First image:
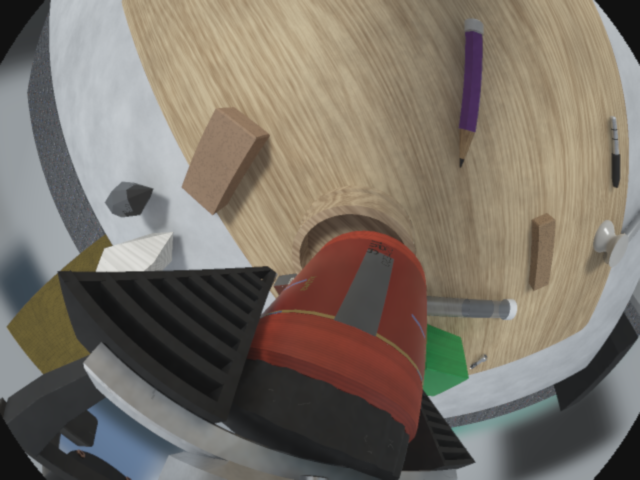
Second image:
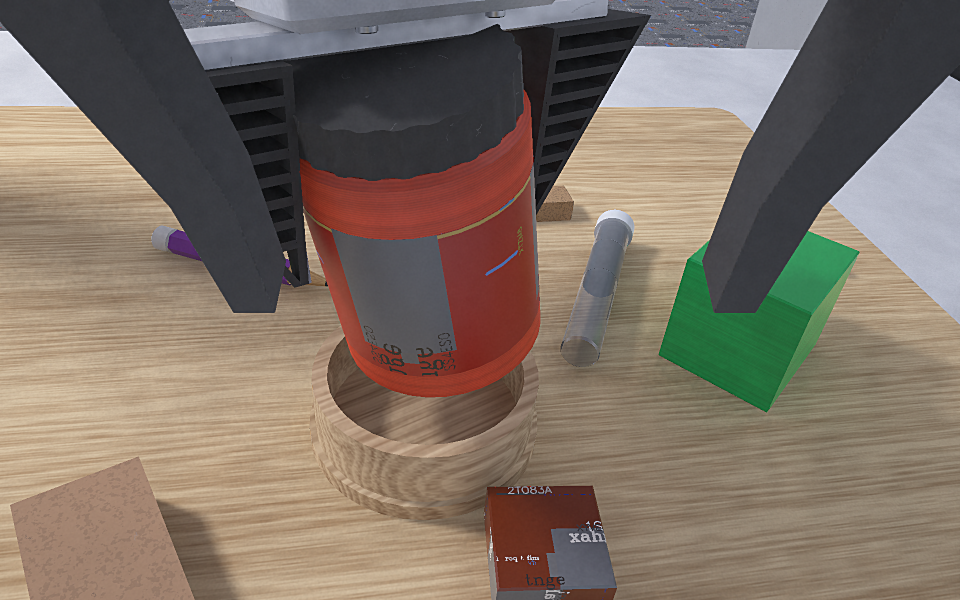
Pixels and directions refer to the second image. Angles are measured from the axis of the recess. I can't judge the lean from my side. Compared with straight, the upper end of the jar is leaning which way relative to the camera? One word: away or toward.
toward
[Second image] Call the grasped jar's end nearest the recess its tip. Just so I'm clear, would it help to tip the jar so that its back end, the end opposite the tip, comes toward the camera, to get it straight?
No
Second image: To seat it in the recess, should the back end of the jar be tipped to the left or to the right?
right
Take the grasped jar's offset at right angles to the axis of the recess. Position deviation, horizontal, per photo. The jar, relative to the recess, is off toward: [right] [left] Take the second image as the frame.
Right
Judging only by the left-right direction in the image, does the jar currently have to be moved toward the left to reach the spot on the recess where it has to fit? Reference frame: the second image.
Yes
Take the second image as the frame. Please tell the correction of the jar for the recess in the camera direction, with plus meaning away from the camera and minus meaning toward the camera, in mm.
-8.2 mm
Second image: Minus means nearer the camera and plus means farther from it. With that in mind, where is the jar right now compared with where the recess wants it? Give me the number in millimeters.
+8.2 mm
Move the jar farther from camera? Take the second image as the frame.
No
